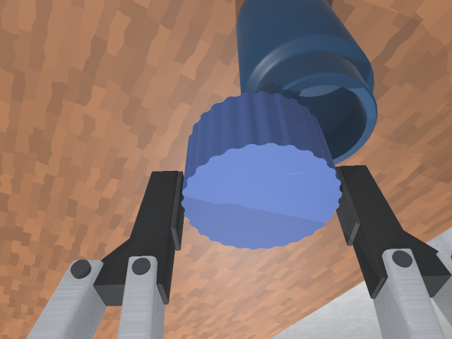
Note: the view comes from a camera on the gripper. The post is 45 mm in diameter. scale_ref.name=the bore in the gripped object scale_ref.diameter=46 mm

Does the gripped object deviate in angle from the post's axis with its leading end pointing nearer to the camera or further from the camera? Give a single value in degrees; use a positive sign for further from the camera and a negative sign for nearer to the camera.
0
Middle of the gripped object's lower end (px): (255, 150)
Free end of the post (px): (316, 128)
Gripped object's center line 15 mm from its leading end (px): (258, 178)
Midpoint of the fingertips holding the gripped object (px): (258, 180)
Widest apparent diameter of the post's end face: 119 px
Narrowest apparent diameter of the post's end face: 89 px
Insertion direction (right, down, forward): [-0.02, -0.69, 0.73]
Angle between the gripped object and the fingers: 0 degrees
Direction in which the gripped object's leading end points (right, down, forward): [-0.02, -0.69, 0.72]
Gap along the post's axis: 4.5 mm
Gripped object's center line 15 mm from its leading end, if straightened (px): (258, 178)
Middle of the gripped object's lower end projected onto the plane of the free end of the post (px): (254, 143)
